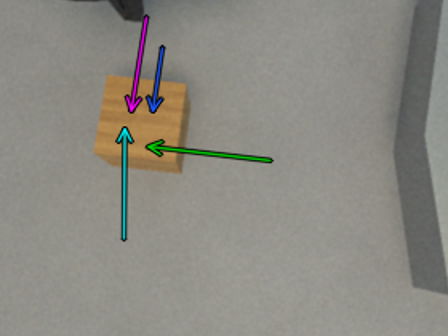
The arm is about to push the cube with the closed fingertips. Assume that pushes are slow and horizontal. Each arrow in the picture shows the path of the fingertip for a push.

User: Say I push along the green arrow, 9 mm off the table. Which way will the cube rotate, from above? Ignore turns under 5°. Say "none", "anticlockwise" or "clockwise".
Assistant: clockwise
